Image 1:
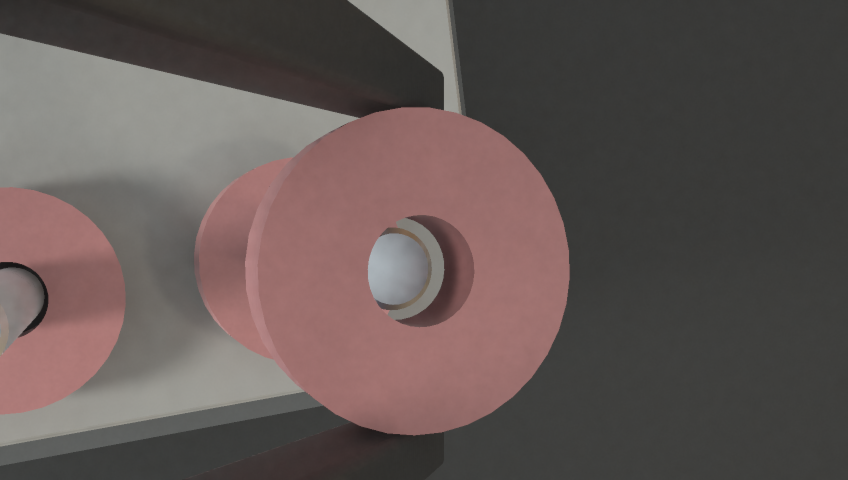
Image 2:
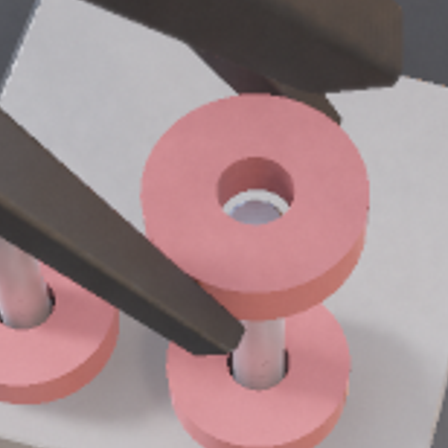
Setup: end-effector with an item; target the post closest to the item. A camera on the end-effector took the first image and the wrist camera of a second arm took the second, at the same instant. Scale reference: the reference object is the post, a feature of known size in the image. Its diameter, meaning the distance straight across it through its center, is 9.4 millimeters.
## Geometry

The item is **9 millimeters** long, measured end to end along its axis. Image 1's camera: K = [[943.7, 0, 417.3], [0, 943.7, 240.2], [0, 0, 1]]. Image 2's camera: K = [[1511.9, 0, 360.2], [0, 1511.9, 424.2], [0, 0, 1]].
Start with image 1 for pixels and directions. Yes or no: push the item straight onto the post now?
Yes. It's lined up and straight, so guide it straight on.
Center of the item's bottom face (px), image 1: (395, 268)
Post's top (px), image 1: (394, 269)
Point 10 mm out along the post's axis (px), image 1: (422, 271)
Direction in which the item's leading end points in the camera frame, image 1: [-0.31, 0.00, 0.95]
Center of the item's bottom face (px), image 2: (256, 222)
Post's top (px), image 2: (255, 223)
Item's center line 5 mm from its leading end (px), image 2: (256, 206)
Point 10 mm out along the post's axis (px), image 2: (255, 189)
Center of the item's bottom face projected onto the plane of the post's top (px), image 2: (256, 223)
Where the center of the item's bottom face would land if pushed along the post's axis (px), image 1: (395, 268)
